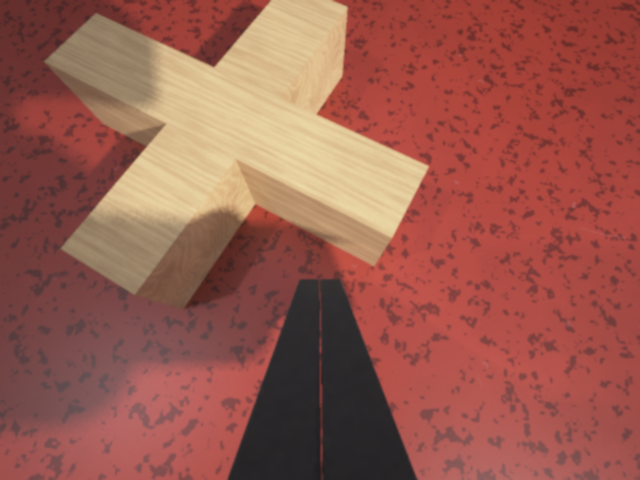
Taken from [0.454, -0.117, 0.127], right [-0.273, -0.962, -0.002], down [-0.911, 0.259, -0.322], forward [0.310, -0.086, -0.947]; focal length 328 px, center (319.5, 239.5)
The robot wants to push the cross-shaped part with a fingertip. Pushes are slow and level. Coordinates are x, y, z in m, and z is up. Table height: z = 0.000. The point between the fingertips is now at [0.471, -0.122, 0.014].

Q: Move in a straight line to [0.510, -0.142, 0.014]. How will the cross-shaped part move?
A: It slides, and turns counterclockwise by about 20° (seen from above).

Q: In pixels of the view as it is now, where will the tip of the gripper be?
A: [343, 185]

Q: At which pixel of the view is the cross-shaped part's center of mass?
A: [236, 140]

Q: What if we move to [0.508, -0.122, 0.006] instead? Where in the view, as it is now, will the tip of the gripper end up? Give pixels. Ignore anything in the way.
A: [294, 211]

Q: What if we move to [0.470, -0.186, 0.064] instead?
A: [608, 185]

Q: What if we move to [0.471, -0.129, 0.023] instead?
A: [341, 288]
